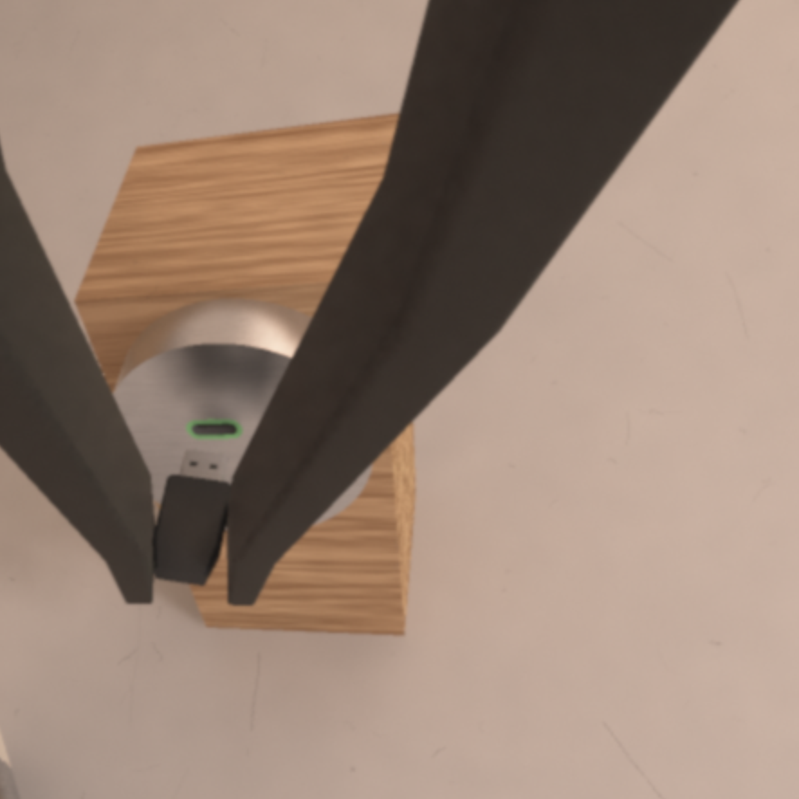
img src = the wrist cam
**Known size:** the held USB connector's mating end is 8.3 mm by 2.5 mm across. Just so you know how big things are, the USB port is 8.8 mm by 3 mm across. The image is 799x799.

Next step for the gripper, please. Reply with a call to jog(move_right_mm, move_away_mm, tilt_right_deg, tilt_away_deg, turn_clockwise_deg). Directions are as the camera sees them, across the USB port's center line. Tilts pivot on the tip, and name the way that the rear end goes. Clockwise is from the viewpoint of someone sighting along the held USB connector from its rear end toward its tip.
jog(0.2, -1.8, -1, -3, -14)
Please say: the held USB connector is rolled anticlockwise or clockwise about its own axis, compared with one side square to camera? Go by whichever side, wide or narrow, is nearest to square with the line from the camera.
anticlockwise
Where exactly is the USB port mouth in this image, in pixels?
[214, 429]
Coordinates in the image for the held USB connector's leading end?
[206, 455]
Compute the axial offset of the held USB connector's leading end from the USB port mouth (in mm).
5 mm
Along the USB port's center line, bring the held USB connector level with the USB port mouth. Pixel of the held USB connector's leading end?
[211, 435]
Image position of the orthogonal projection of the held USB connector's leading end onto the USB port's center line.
[209, 449]
